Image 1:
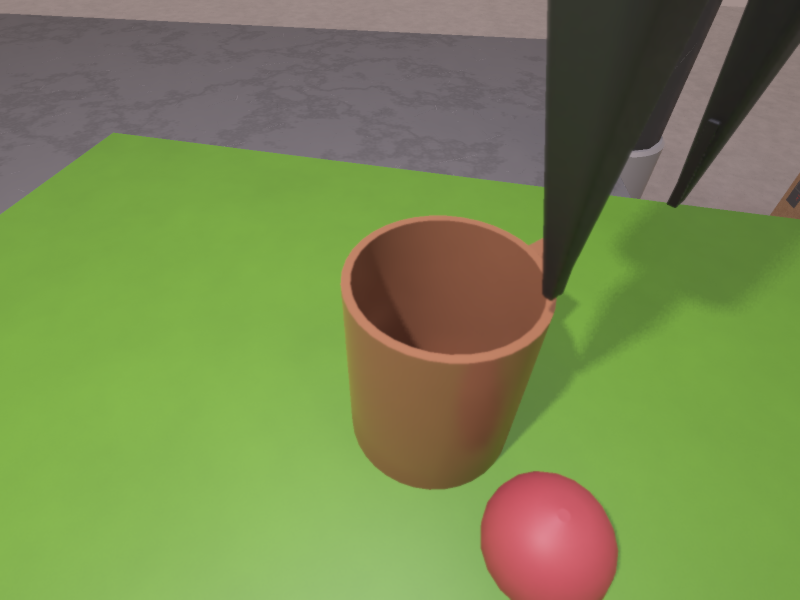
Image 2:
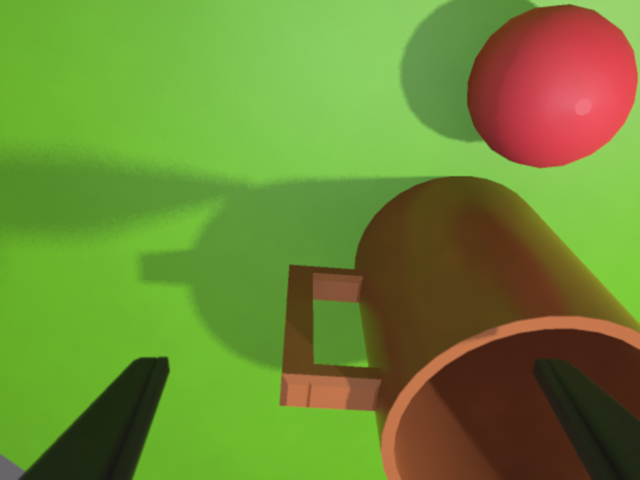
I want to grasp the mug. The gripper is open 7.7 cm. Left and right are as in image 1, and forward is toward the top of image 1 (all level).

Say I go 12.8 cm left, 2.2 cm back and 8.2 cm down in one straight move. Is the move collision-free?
No
